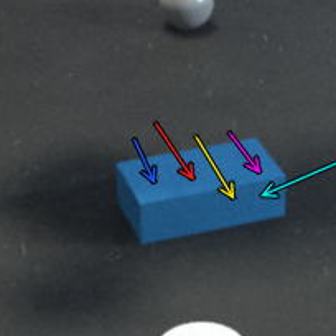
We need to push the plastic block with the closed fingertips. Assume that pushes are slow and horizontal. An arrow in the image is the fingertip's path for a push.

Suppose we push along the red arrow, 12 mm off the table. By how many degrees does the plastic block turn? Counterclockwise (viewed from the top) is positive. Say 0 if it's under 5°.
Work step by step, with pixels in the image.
The push goes from (155, 123) to (192, 178).
In the image, it goes mostly down.
The center of mass is at (200, 189).
The push's line passes through the center of mass.
Pushing down, through the center of mass, slides it with almost no turn.
Answer: 0
